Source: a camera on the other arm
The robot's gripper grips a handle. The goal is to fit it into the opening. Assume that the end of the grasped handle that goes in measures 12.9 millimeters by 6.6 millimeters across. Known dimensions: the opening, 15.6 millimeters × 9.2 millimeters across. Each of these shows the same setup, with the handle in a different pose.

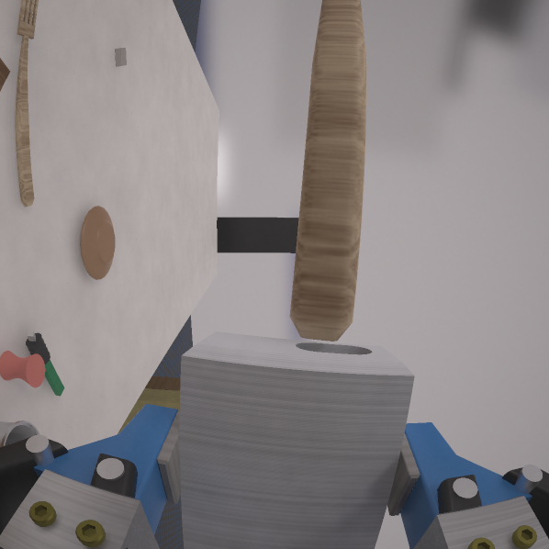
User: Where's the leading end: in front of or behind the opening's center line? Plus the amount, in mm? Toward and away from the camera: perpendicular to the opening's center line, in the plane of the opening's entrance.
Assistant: 1.2 mm behind

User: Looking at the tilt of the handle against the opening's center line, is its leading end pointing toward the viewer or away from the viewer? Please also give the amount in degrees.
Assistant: 1° away

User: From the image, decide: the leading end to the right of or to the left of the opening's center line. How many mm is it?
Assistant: 3.3 mm left

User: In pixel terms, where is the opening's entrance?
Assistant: x=334, y=348

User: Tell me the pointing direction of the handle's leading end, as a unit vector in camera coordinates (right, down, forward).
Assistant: [-0.09, 1.00, -0.02]

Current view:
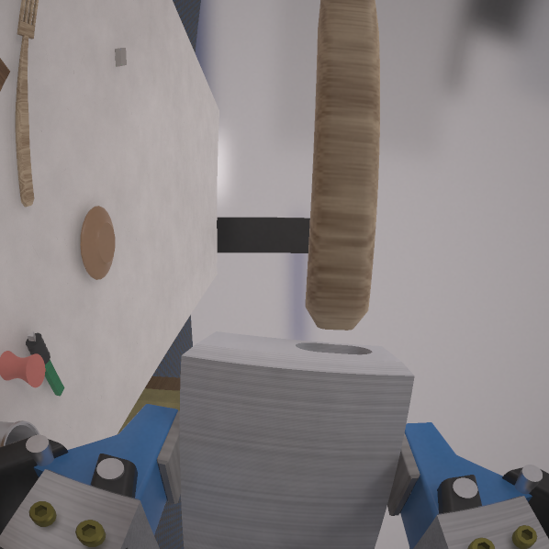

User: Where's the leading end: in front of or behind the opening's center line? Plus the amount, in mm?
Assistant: 1.7 mm behind

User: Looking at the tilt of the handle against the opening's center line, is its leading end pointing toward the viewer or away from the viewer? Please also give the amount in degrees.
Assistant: 12° away

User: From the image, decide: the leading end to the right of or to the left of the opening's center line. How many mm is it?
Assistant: 0.2 mm left

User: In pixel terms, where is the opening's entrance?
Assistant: x=334, y=348

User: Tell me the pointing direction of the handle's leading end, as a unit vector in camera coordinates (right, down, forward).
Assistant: [-0.05, 0.99, 0.16]

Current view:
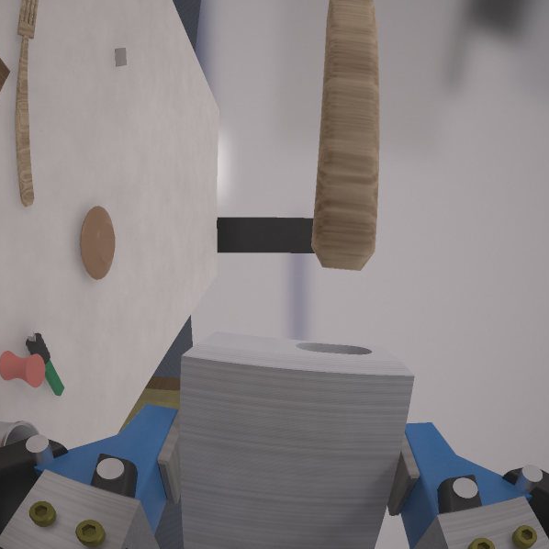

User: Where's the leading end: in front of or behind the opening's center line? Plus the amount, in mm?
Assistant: 0.0 mm

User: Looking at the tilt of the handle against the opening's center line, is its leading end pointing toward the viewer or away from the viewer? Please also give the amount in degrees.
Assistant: 0°

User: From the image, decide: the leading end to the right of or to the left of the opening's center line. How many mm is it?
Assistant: 0.0 mm

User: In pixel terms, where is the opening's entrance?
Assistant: x=334, y=348

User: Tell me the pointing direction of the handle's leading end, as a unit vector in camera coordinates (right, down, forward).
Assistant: [-0.09, 1.00, -0.04]

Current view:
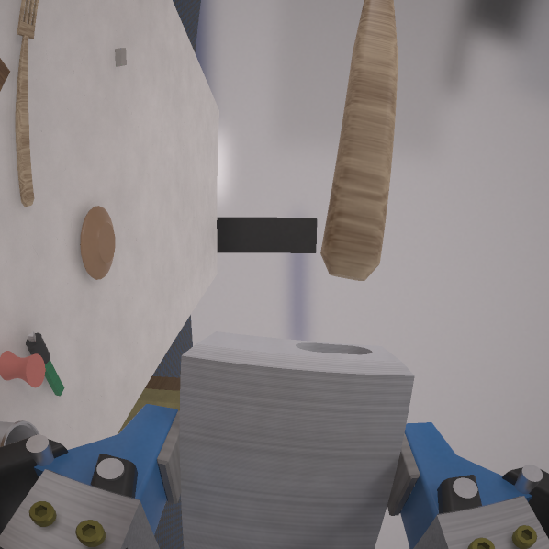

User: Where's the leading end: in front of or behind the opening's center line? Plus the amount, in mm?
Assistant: 3.9 mm behind

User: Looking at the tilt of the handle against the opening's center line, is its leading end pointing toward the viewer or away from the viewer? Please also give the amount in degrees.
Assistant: 7° toward

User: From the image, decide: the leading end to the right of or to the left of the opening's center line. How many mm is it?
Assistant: 1.3 mm right

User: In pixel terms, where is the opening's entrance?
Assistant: x=334, y=348

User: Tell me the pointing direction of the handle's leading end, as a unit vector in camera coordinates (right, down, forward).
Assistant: [-0.19, 0.97, -0.14]

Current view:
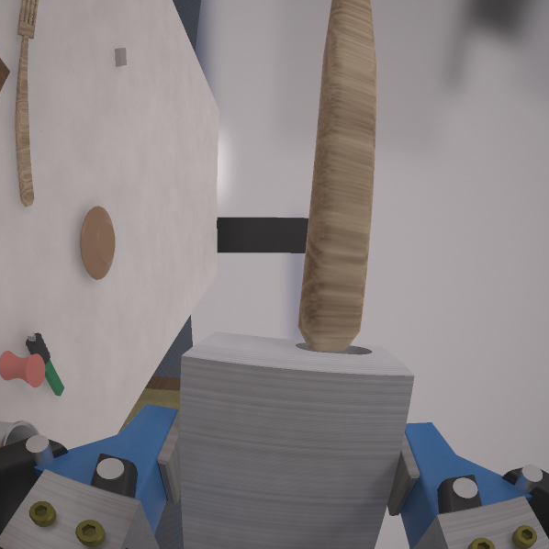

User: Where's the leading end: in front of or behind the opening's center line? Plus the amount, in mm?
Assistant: 2.0 mm in front

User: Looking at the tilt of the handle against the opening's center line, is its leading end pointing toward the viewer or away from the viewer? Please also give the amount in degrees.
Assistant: 1° away

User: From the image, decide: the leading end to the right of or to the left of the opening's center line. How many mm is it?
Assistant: 1.4 mm left

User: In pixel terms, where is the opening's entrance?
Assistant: x=334, y=348

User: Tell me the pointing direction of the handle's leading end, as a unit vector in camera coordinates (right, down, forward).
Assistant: [-0.10, 0.99, -0.02]

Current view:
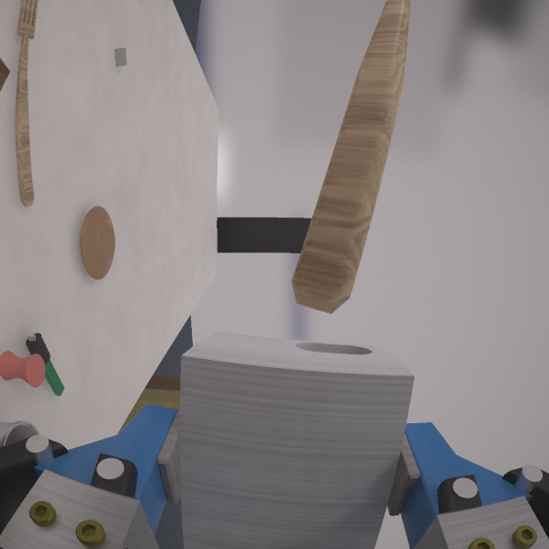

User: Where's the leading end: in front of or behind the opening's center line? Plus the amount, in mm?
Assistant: 1.1 mm behind

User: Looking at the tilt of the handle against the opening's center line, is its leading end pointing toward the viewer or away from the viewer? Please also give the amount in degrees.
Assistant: 9° toward

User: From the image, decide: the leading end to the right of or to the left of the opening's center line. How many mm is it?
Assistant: 4.8 mm left

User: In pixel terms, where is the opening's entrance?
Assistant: x=334, y=348

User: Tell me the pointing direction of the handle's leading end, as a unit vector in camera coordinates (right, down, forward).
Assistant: [-0.31, 0.94, -0.16]

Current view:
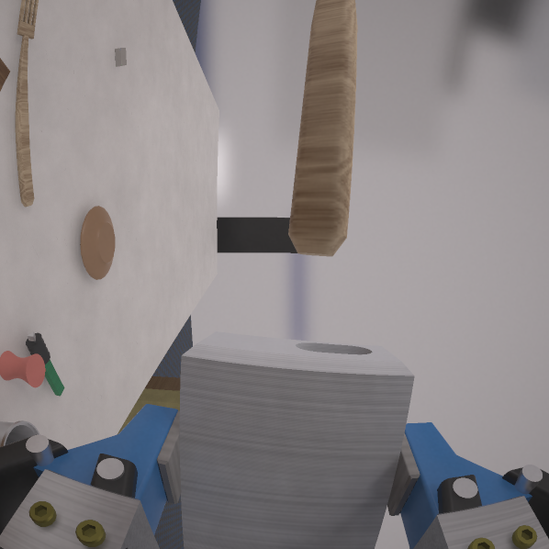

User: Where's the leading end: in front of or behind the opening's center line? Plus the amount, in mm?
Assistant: 3.4 mm behind

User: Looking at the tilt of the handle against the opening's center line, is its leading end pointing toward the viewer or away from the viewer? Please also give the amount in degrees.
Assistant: 1° toward

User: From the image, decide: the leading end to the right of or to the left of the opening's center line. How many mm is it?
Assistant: 5.7 mm left

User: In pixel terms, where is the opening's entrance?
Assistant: x=334, y=348

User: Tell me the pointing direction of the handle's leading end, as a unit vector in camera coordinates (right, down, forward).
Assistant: [-0.11, 0.99, -0.06]
